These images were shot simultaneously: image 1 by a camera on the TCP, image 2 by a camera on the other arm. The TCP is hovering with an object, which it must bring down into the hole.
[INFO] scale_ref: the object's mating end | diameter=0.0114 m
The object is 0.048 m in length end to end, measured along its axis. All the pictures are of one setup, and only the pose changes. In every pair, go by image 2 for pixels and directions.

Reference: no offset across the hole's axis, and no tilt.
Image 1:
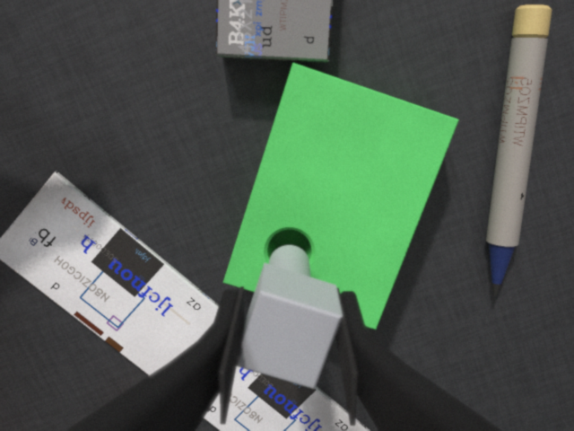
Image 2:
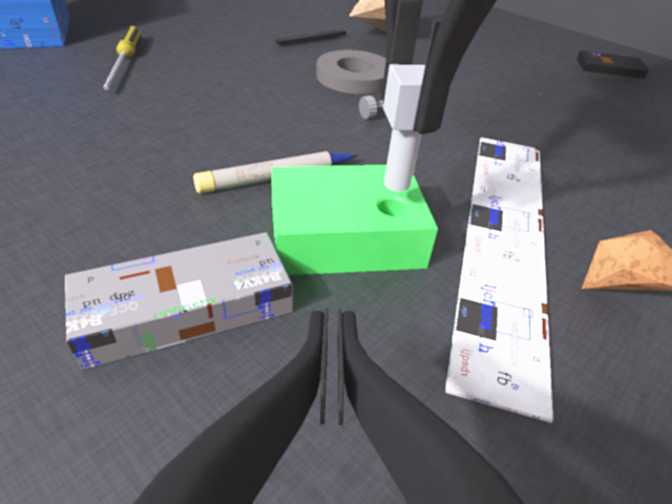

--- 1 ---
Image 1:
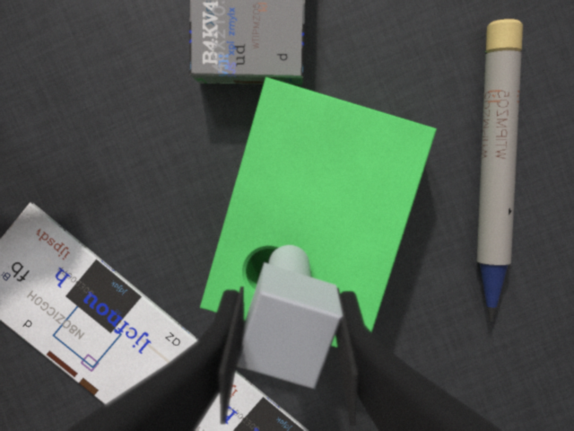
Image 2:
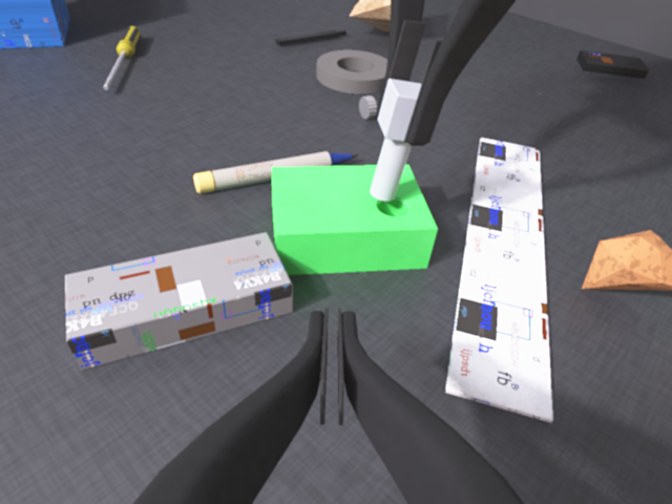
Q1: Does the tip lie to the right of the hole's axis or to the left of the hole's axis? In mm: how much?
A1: 6 mm left
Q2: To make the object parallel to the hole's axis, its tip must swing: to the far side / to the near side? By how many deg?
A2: 5 degrees to the far side
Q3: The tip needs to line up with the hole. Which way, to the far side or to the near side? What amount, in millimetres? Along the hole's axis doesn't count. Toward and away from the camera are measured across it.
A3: 3 mm to the near side
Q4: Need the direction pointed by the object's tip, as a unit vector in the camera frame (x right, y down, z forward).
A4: [-0.20, 0.76, 0.61]
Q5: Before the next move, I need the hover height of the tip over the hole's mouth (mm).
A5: 3

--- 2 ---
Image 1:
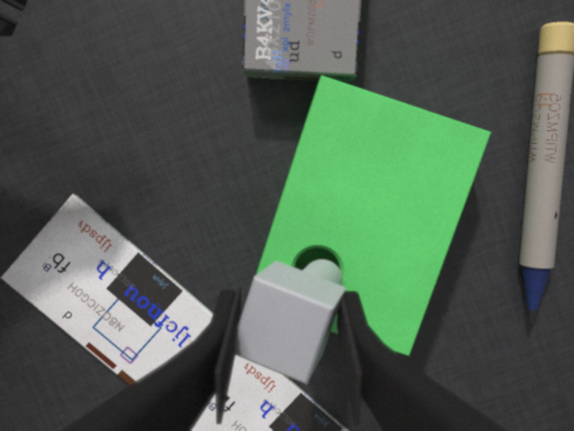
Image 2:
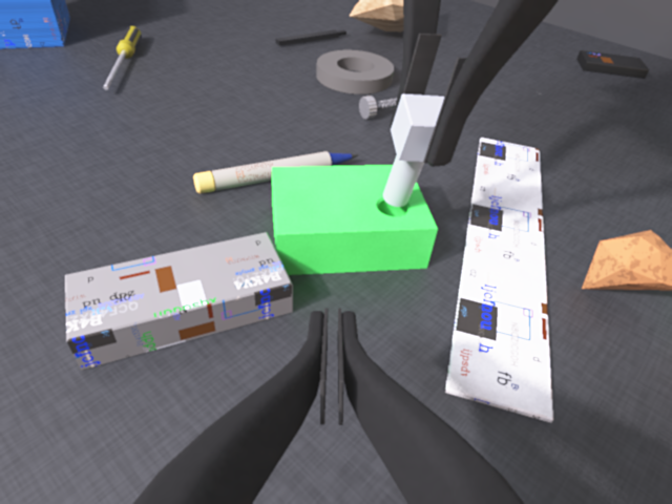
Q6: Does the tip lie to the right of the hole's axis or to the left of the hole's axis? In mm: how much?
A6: 0 mm
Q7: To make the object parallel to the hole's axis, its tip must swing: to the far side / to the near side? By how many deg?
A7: 11 degrees to the near side
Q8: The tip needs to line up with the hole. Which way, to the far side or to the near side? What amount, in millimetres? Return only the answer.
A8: 2 mm to the near side
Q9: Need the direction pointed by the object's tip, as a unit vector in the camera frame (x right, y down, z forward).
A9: [-0.15, 0.57, 0.81]
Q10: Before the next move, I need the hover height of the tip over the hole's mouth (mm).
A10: 4
